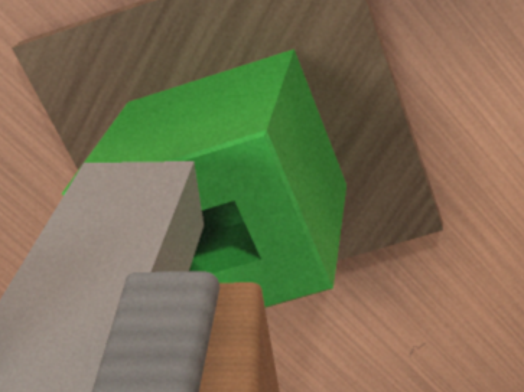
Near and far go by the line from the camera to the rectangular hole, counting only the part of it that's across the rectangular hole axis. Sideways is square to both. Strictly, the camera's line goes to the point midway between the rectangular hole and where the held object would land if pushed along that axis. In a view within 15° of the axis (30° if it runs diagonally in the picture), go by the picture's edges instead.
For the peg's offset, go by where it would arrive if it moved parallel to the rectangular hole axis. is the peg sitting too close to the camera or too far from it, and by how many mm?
too close to the camera, 6.4 mm

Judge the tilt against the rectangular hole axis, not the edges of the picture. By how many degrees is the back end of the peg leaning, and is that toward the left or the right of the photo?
2°, toward the right.

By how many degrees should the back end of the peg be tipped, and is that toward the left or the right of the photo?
2°, toward the left.

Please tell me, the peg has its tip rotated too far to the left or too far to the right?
Too far to the left.

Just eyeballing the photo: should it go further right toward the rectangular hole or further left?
It should go further right.

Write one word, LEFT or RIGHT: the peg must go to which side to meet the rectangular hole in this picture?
RIGHT

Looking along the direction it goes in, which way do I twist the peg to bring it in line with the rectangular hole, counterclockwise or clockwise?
Twist it 17° counterclockwise.
